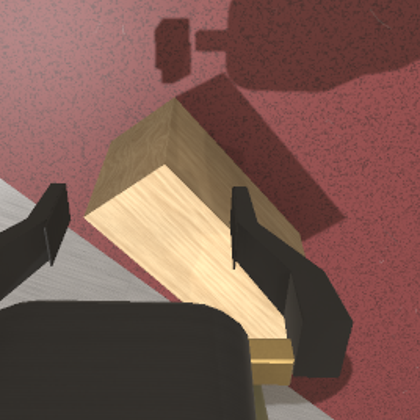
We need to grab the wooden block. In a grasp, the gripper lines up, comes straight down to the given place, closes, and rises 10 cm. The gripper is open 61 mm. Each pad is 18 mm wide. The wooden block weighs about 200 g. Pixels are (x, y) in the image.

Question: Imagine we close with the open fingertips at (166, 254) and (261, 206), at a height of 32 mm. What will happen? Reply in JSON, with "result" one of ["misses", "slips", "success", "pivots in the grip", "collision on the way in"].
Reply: {"result": "success"}
